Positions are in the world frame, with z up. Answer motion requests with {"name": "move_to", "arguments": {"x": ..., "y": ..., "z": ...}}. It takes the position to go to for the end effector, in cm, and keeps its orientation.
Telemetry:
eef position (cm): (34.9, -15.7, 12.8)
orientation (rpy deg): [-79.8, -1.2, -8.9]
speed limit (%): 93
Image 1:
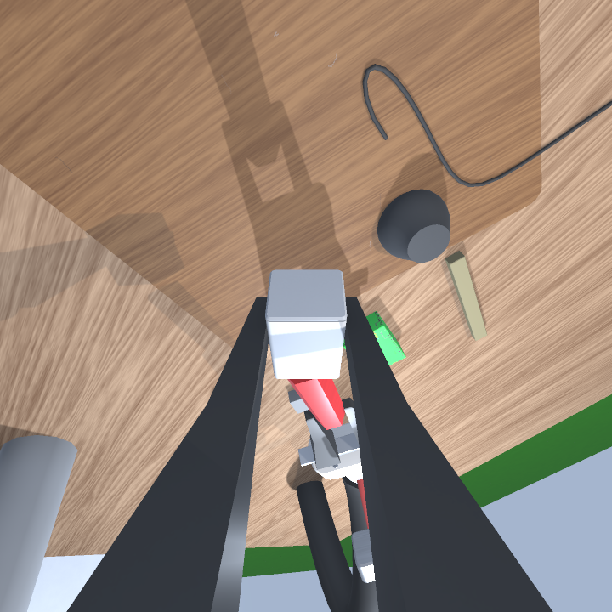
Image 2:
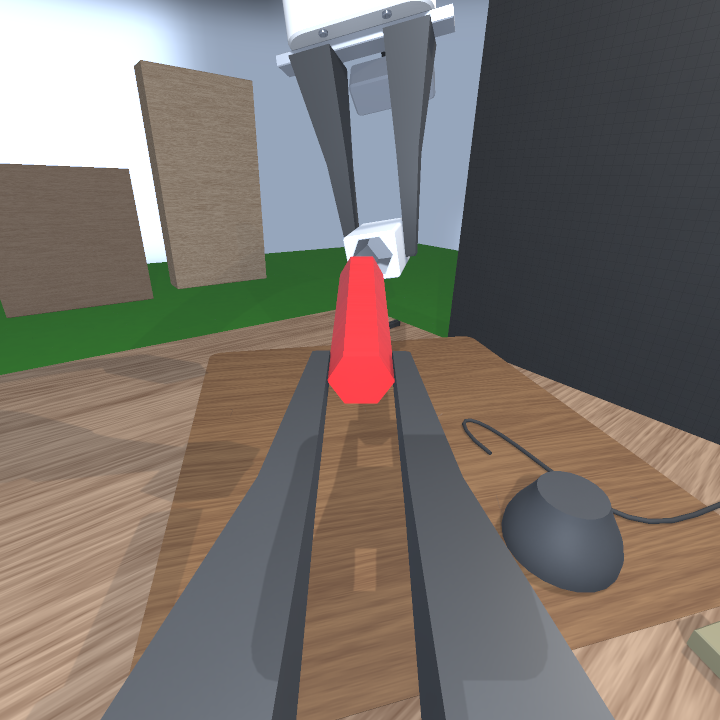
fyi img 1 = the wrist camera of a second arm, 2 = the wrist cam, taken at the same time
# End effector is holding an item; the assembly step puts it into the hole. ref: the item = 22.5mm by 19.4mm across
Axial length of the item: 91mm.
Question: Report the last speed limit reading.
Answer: 93%
